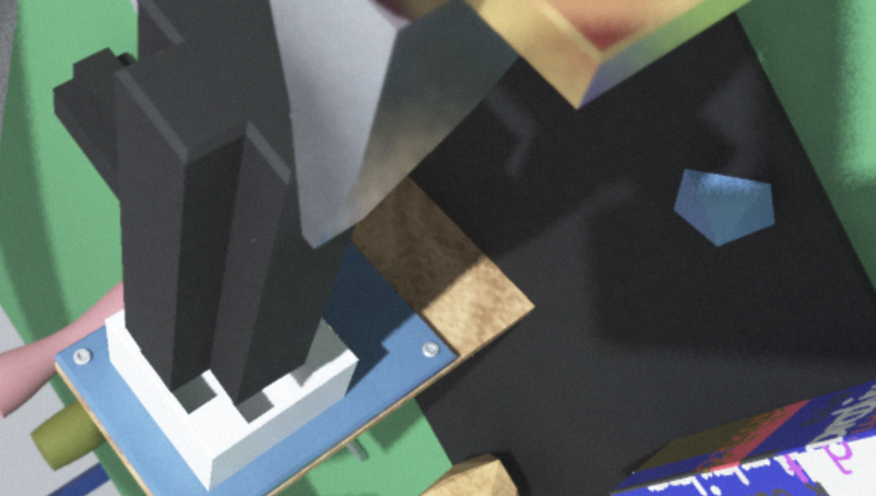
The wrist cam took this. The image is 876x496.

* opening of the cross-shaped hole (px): (231, 338)
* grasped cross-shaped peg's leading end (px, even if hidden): (220, 319)
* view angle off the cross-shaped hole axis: 27 degrees
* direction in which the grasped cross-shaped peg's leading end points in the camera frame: [-0.09, 0.43, 0.90]
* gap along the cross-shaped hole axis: 0.020 m
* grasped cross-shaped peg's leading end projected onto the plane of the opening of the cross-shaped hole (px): (216, 358)
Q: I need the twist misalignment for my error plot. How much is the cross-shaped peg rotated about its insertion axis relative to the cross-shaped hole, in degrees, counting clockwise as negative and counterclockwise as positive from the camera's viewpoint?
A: -2°
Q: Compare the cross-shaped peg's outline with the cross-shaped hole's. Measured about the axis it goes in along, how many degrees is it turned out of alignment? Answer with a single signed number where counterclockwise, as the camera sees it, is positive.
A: -2 degrees
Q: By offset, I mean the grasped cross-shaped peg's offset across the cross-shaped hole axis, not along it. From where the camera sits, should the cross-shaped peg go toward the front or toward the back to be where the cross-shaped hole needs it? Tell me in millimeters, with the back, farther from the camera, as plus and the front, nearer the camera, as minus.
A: +6 mm
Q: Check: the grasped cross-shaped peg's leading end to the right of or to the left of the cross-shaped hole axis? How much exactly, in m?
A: 0.003 m left
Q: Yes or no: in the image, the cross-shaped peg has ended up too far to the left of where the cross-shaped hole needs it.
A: Yes
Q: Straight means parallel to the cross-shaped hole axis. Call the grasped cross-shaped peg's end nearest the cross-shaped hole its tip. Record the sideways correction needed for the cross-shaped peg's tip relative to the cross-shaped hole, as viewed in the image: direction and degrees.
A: Right, 2°
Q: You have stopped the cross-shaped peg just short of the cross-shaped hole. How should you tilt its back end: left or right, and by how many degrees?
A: Left, 2°
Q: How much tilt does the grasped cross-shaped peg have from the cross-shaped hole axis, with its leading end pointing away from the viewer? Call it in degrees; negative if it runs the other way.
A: +2
